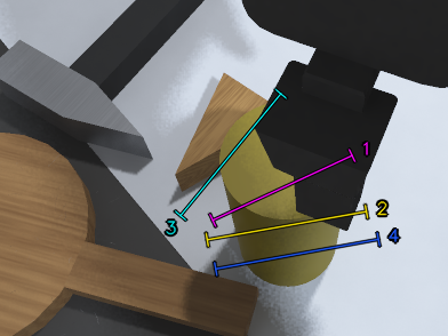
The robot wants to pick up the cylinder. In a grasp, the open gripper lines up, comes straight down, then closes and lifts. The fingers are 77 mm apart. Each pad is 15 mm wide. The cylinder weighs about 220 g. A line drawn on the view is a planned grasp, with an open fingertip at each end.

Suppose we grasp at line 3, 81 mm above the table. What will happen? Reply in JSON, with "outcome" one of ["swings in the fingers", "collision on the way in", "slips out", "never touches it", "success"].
{"outcome": "slips out"}
